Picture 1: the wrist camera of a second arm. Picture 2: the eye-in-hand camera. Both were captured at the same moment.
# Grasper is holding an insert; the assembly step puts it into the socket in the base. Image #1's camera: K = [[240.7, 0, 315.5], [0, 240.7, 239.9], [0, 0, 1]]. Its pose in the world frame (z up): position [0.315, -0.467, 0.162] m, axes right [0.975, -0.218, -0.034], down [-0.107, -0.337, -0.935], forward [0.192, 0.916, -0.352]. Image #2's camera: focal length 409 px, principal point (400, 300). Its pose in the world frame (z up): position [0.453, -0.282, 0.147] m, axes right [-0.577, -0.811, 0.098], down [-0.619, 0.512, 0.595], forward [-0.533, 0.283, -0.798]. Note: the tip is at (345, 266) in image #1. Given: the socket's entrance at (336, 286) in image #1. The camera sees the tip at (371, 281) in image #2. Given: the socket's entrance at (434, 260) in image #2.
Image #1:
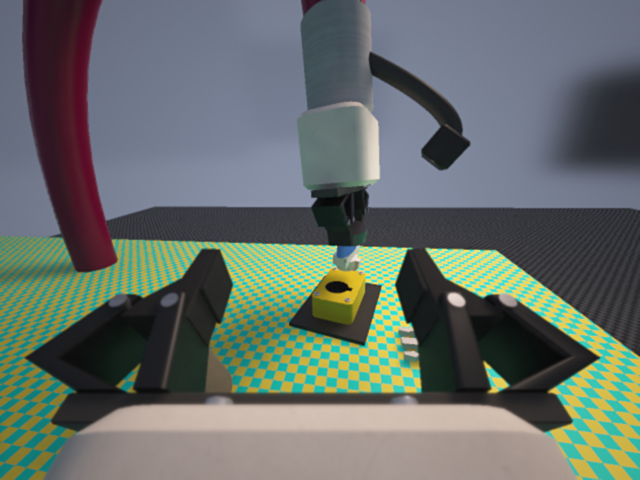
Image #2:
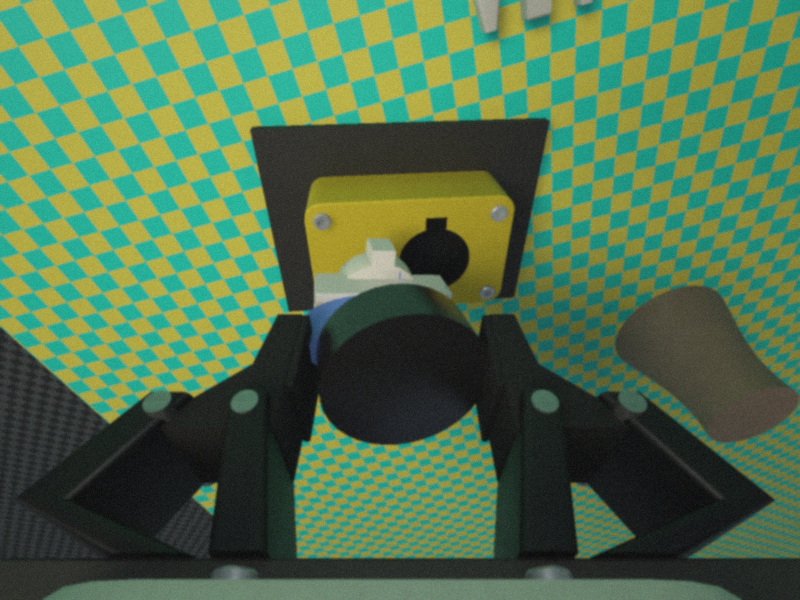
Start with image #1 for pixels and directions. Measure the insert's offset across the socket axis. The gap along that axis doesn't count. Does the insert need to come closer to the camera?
Yes.
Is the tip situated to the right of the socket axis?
Yes
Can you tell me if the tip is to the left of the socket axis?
No
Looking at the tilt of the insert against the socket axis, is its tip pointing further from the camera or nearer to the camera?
Further
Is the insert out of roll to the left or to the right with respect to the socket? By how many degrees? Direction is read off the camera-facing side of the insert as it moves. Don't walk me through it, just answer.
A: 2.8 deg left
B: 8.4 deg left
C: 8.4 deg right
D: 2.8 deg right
B
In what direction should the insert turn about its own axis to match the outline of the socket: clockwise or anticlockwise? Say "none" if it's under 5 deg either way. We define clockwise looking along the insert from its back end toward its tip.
Anticlockwise
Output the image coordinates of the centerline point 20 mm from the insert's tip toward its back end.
(346, 251)
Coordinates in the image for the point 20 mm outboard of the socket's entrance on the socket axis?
(336, 269)
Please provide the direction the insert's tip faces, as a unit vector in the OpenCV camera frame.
[-0.03, 0.87, 0.49]
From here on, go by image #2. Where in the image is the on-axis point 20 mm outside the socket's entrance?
(445, 294)
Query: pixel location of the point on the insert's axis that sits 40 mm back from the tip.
(398, 359)
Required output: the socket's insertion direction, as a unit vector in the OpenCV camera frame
[-0.10, -0.59, 0.80]
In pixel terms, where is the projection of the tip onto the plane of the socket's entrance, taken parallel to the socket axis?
(369, 258)
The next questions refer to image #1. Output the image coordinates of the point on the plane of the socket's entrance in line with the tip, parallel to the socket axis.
(345, 277)
